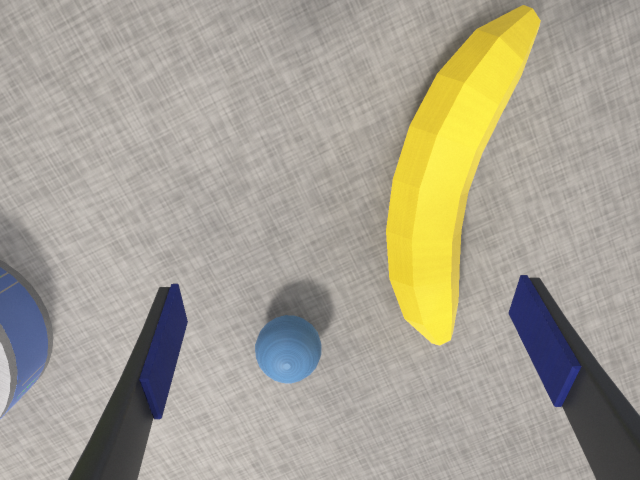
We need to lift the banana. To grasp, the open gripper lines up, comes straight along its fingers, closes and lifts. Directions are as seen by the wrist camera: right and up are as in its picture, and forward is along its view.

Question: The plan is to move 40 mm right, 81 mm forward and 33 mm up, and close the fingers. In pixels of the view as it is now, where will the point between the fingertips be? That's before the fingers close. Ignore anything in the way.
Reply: [428, 199]

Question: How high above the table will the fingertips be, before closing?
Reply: 11 mm

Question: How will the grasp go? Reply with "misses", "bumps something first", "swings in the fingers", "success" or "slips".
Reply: success
